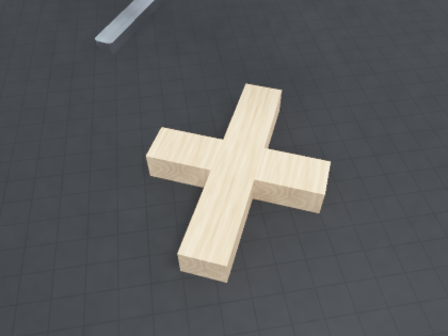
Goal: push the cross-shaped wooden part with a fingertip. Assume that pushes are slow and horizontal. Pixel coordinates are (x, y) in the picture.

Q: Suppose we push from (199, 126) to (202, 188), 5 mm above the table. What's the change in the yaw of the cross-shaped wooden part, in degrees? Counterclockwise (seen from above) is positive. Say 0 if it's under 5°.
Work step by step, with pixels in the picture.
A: In the picture, it goes mostly down.
The center of mass is at (237, 168).
The push's line passes left of the center of mass.
Pushing down, left of the center of mass, turns it counterclockwise.
Answer: 33
